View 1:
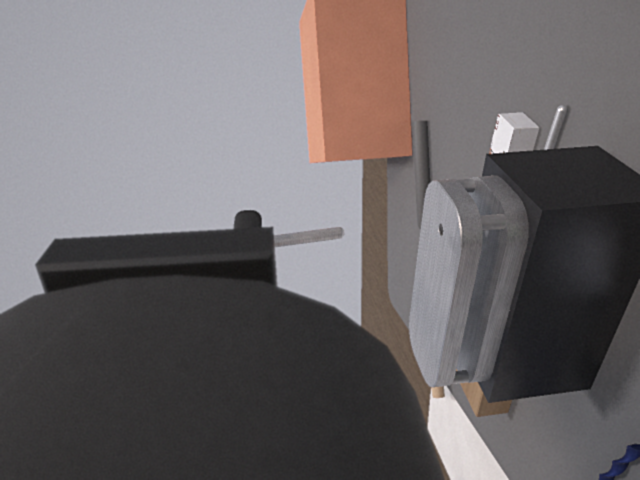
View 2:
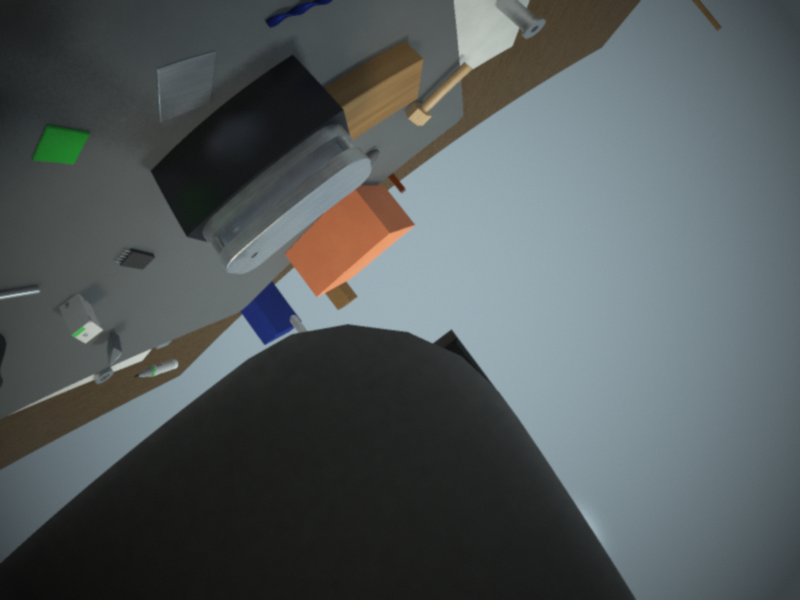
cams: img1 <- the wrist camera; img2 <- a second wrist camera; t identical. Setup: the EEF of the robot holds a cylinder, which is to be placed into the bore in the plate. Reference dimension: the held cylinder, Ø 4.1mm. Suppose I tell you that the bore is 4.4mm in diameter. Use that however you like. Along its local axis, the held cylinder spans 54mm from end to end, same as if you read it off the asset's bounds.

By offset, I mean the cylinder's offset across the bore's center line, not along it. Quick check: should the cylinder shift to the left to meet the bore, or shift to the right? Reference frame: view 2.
It should shift to the right.
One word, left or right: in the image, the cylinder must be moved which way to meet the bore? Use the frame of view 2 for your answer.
right
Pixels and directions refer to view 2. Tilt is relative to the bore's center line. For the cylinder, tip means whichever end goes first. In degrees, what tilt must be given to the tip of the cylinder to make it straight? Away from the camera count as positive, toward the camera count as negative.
-5°
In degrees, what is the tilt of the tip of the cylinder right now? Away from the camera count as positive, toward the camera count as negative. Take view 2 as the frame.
+5°
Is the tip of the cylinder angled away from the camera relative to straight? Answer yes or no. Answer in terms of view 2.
yes
